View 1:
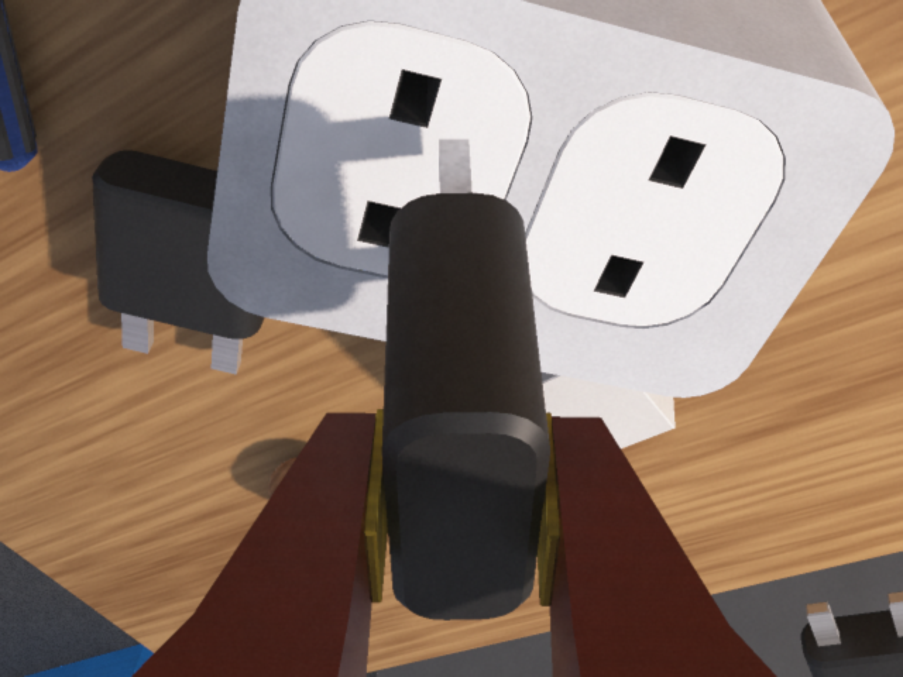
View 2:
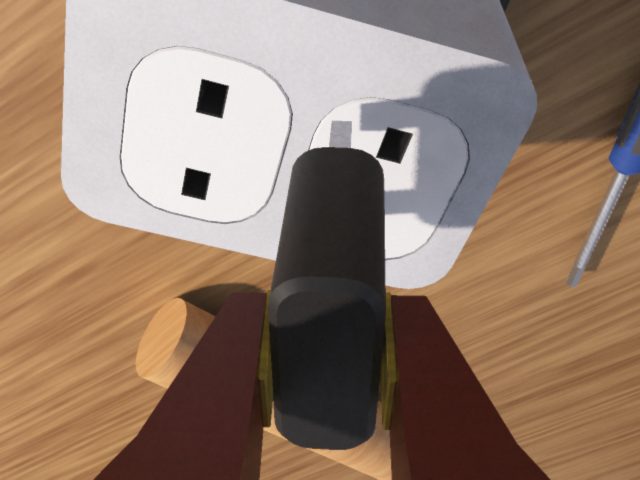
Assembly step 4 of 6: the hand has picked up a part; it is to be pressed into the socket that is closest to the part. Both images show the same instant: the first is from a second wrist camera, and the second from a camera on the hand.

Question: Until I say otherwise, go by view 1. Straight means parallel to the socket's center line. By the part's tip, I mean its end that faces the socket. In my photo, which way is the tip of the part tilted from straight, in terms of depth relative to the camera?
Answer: Toward the camera
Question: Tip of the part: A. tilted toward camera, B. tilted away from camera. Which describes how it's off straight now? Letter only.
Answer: A
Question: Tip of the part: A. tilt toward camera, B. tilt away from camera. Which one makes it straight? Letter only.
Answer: B
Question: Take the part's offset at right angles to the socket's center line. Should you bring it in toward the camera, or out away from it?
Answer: In toward the camera
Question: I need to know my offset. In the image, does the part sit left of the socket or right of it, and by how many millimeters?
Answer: Right of it, 8 mm
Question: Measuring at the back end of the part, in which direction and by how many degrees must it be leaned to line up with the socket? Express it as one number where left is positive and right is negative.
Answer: +2°
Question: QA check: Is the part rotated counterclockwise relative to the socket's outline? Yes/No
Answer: Yes
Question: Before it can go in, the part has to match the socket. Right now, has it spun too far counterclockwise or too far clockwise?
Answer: counterclockwise
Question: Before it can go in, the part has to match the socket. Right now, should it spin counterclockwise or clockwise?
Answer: clockwise
